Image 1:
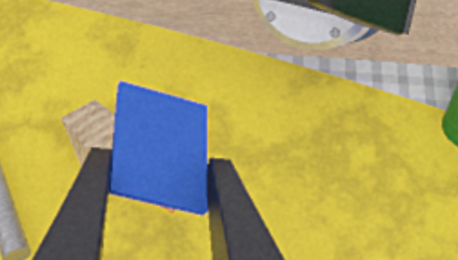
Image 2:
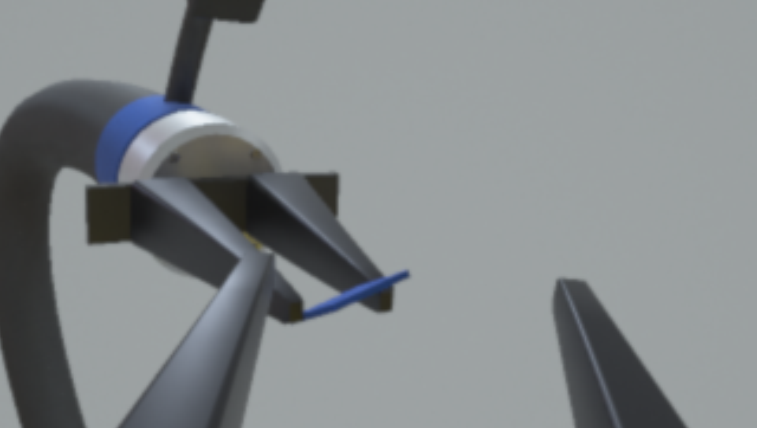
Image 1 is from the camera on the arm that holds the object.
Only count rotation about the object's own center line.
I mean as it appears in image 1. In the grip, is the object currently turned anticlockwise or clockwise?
Clockwise
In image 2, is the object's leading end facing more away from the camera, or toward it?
Toward
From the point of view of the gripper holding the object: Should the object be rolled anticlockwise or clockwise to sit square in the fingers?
Anticlockwise
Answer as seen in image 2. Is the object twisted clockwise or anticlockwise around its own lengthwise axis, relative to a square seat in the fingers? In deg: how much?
Anticlockwise, 17°
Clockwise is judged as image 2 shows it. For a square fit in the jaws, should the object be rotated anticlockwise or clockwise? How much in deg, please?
Clockwise, 17°
